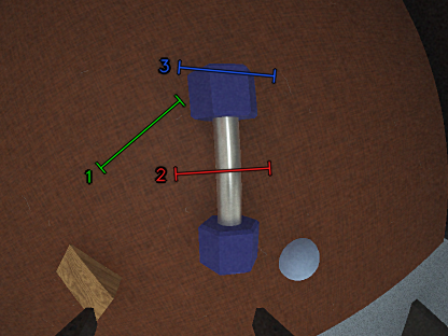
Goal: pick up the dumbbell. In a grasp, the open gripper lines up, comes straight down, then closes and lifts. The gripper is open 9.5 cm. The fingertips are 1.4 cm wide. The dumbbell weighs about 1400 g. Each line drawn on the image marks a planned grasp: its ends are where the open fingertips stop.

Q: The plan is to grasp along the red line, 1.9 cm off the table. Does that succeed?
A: Yes.
